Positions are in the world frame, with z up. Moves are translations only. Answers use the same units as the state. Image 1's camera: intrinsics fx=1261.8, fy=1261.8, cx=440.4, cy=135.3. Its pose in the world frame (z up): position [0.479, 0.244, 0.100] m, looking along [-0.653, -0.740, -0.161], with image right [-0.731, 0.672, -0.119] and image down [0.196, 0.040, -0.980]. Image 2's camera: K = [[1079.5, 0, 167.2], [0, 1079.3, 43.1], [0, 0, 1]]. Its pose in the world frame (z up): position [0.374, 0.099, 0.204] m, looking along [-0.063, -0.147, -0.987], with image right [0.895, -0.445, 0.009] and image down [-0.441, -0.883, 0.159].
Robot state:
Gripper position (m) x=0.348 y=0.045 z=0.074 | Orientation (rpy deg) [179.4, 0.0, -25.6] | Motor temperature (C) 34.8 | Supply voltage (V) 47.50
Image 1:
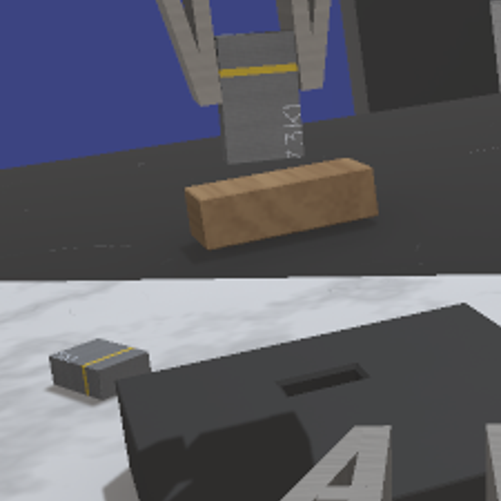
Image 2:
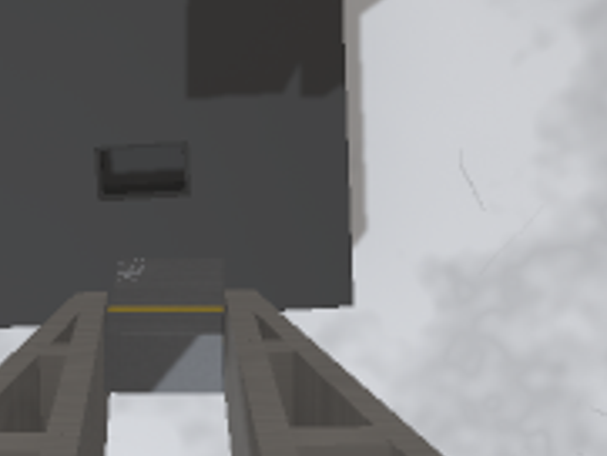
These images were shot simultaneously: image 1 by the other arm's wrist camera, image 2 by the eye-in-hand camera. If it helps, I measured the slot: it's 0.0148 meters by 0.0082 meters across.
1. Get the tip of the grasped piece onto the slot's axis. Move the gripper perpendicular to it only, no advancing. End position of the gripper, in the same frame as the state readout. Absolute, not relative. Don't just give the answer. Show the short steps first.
Now at x=0.348 y=0.045 z=0.074
Move by x=-0.003 y=0.005 z=0.000
x: 0.348 - 0.003 = 0.345
y: 0.045 + 0.005 = 0.050
z: 0.074 + 0.000 = 0.074
Answer: x=0.345 y=0.050 z=0.074

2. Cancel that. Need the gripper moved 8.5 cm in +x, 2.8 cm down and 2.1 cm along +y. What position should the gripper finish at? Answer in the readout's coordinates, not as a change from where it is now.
x=0.433 y=0.066 z=0.046

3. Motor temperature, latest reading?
34.8 C
